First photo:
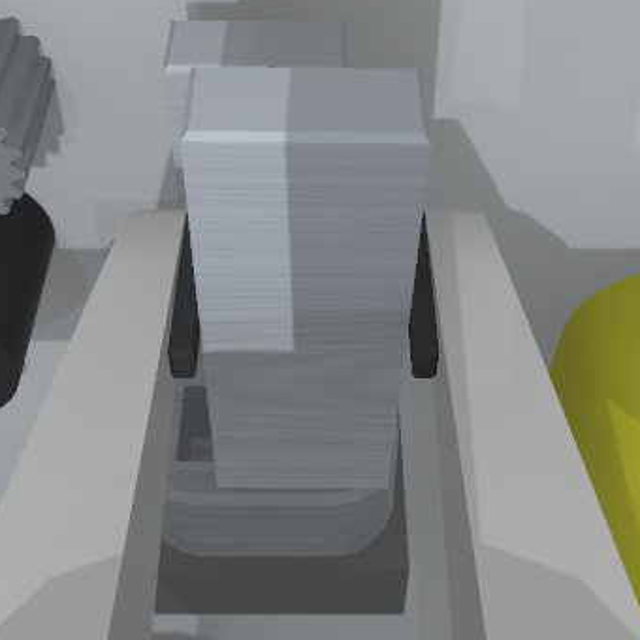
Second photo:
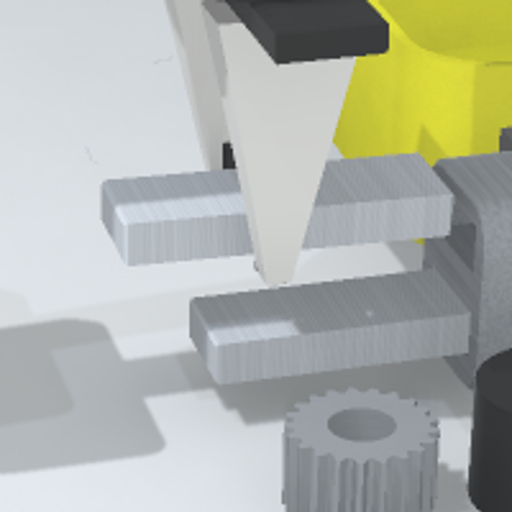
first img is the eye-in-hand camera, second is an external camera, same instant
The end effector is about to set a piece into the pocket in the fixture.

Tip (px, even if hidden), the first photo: (303, 454)
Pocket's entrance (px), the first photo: (264, 422)
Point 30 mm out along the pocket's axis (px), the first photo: (255, 294)
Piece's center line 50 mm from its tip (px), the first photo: (305, 219)
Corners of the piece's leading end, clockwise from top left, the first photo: (227, 423), (379, 424), (382, 485), (222, 484)
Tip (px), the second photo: (436, 193)
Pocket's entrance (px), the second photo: (455, 227)
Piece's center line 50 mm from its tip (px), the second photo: (198, 215)
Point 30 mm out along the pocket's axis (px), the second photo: (314, 243)
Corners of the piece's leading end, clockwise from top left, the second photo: (421, 156), (454, 195), (451, 231), (419, 191)
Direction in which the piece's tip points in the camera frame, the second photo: [0.97, -0.12, 0.19]
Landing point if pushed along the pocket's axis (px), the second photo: (447, 192)
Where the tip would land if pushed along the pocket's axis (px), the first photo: (303, 462)
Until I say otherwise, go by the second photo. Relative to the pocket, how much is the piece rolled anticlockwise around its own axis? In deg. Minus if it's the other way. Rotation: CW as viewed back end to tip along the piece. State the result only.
0
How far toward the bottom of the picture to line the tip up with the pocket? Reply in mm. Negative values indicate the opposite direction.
7.2
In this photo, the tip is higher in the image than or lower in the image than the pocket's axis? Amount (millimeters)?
Higher, 7.2 mm
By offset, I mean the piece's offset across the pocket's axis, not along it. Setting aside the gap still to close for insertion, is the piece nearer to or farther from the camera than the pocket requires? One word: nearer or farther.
farther
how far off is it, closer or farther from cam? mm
farther, 2.6 mm
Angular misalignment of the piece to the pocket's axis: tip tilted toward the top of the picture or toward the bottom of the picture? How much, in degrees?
Down, 1 degree
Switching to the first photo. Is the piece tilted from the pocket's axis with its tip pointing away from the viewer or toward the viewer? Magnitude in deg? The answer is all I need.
Away, 1 degree
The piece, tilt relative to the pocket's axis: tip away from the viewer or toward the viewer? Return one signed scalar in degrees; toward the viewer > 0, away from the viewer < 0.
-1
